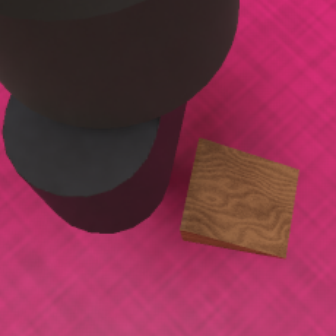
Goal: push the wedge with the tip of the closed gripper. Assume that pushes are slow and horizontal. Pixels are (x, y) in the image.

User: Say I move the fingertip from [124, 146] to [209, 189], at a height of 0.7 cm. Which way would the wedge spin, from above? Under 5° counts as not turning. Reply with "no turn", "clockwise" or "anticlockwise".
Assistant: no turn

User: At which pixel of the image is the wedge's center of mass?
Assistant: [228, 198]

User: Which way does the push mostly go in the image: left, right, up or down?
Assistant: right
